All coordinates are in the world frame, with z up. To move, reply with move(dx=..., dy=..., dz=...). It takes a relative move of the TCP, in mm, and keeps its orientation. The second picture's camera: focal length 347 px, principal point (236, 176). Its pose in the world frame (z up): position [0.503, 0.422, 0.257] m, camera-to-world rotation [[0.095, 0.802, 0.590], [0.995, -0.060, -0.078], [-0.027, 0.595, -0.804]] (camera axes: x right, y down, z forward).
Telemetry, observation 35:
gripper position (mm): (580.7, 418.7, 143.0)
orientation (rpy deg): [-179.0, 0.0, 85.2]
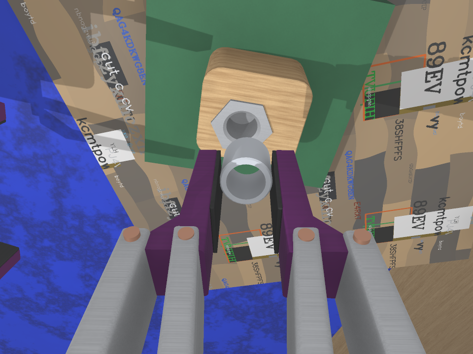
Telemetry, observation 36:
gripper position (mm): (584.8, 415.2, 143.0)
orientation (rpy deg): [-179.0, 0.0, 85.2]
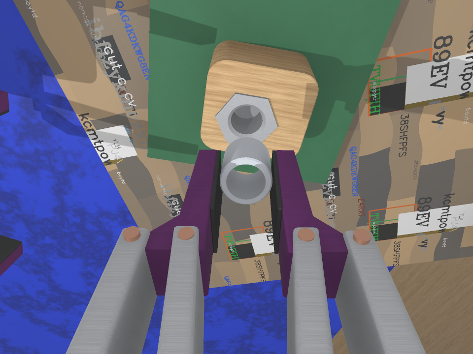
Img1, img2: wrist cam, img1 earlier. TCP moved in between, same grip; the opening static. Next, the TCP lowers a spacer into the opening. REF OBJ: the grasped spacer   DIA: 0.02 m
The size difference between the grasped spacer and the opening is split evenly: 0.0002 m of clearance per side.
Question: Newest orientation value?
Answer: [-179.0, 0.0, 85.2]
